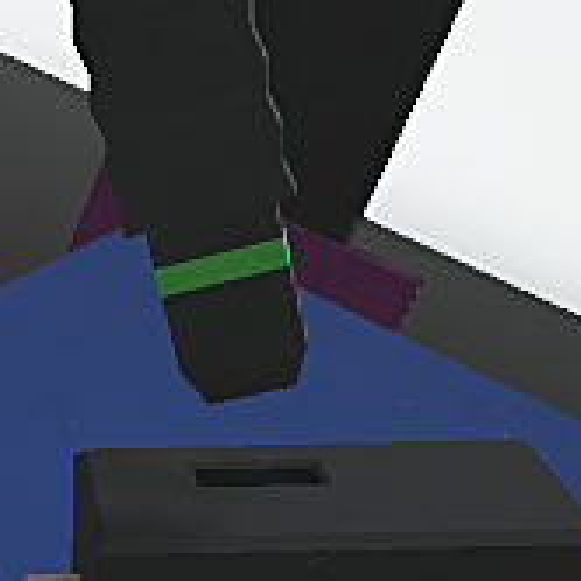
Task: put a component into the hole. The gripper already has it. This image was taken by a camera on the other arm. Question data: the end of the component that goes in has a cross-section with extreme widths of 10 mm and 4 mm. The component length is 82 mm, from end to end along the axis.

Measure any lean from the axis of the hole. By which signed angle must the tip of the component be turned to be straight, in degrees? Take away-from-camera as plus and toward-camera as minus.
+5°
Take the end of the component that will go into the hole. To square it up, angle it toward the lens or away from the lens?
Away from the lens
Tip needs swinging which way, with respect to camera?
Away from the camera.
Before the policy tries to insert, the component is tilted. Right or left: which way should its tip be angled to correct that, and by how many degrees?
Left, 17 degrees
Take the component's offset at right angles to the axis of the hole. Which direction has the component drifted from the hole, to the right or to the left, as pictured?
It has drifted to the left.
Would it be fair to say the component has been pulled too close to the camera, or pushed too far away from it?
pulled
